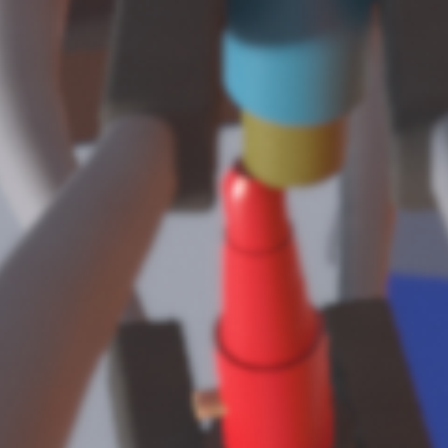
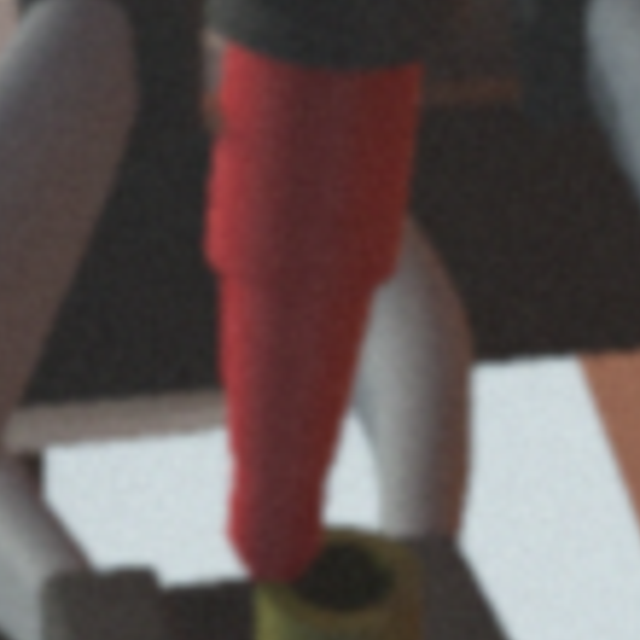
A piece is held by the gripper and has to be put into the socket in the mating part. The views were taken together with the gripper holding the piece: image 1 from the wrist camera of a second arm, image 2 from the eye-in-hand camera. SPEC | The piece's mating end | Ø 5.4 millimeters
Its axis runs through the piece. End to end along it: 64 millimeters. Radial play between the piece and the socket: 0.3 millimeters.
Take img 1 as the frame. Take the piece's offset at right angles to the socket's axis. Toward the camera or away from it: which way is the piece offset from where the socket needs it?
Toward

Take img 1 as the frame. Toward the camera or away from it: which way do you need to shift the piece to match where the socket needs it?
Away

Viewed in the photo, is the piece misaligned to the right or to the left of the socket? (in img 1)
Left

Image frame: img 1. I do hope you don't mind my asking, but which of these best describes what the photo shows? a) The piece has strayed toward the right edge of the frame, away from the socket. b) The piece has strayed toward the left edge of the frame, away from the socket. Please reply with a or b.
b

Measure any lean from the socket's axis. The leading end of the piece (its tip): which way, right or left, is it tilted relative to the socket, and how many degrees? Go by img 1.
Left, 5°

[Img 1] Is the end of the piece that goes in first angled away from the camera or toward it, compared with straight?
away
